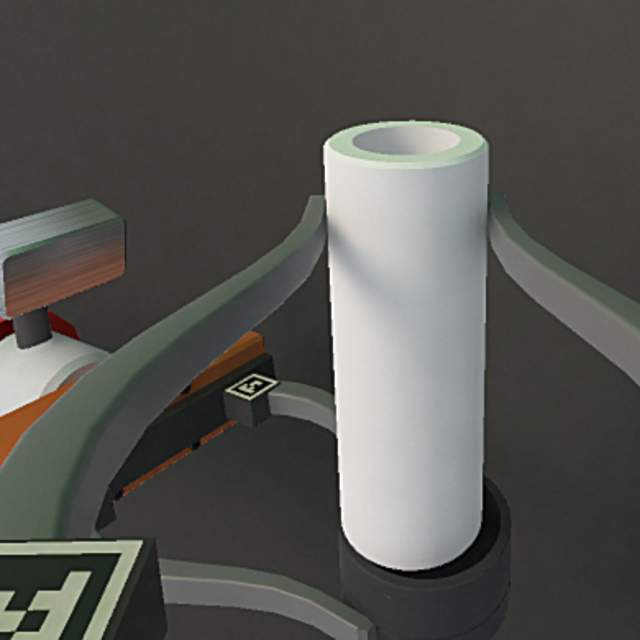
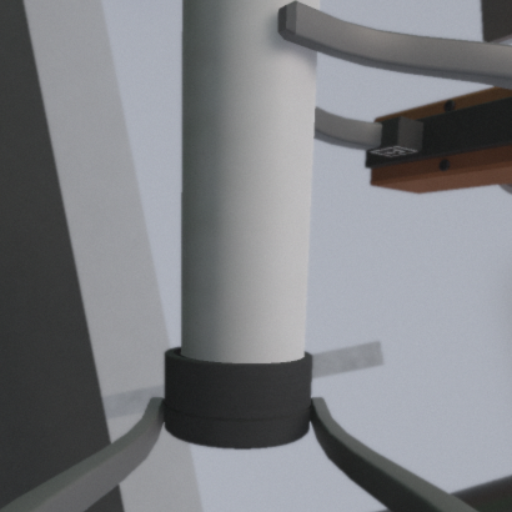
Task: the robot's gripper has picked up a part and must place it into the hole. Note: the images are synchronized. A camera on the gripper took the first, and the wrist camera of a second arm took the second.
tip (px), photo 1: (411,511)
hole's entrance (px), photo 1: (424,515)
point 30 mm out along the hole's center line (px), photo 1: (423,417)
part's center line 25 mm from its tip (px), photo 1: (410,431)
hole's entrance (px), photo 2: (238,352)
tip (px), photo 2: (242,353)
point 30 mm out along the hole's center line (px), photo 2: (240,252)
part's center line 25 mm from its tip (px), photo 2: (244,269)
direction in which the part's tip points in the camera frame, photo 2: [-0.02, 0.98, 0.18]
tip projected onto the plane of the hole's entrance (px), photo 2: (242,354)
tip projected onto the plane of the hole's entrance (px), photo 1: (411,512)

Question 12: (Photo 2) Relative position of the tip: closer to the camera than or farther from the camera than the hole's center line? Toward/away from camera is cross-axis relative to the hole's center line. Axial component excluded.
closer

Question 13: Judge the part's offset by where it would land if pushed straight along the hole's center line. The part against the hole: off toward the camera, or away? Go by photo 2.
toward the camera

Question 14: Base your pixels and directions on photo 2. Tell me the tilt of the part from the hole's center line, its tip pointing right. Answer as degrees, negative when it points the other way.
0
